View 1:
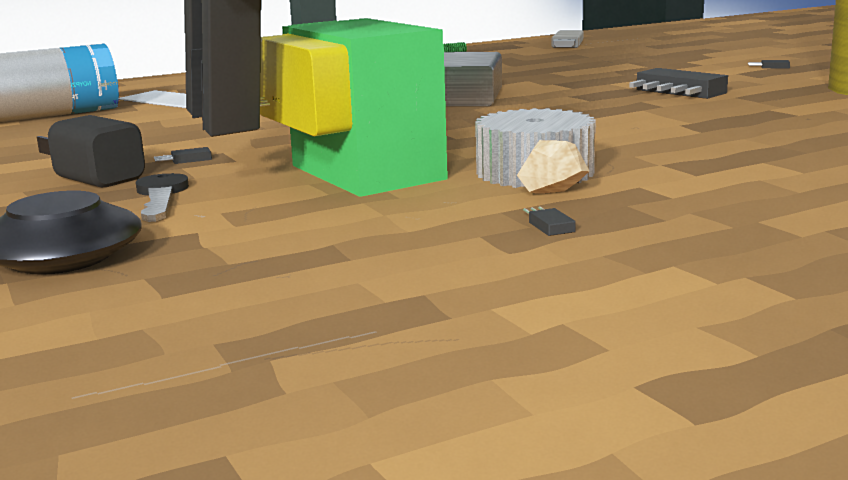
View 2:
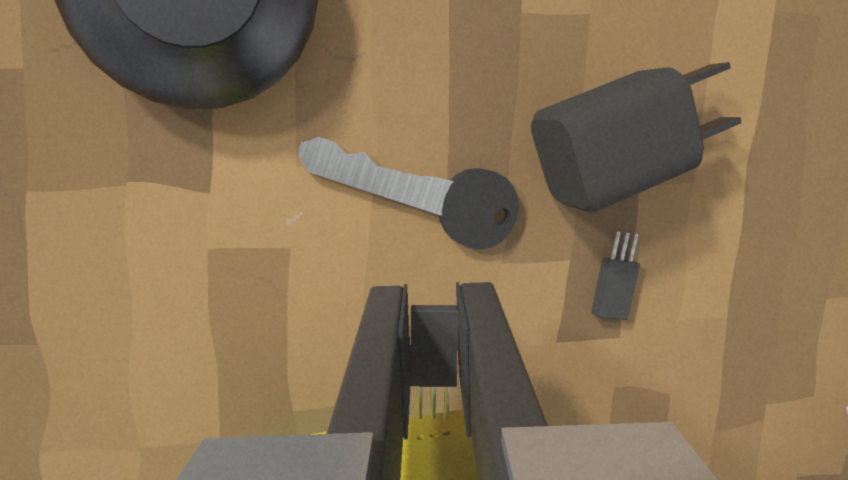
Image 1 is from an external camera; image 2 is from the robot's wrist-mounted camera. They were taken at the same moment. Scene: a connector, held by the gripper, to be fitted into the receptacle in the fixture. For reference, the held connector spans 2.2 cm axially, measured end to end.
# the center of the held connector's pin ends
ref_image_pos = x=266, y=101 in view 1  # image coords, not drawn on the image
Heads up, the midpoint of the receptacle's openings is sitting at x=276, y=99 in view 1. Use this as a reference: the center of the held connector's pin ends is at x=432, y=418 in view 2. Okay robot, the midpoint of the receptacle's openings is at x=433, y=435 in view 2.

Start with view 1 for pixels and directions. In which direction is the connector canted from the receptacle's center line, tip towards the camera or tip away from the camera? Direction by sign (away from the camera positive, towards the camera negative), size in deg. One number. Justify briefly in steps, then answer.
If it were straight, the connector would be seen about 68° from end-on
It's seen about 71° from end-on
Its rear end leans 71 - 68 = 3° away from the camera, so its tip points towards the camera
=> -3
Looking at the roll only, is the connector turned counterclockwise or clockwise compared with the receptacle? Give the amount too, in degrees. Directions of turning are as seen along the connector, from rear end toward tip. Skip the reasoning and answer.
clockwise, 15 degrees
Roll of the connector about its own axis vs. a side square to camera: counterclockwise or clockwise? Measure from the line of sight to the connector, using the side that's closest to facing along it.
clockwise
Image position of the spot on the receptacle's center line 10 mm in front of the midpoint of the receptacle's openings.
x=249, y=103
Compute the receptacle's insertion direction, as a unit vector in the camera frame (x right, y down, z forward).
[0.85, -0.20, 0.49]
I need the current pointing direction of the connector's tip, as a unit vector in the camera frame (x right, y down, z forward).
[0.87, -0.19, 0.45]
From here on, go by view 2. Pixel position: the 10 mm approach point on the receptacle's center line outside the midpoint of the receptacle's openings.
x=431, y=386
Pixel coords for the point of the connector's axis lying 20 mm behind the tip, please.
x=434, y=316
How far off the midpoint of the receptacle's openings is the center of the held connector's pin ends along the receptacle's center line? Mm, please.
3.5 mm
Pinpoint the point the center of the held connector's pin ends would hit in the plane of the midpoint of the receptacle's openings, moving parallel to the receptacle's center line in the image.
x=433, y=434
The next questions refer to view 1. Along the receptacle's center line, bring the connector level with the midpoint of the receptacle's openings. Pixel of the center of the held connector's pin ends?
x=276, y=99
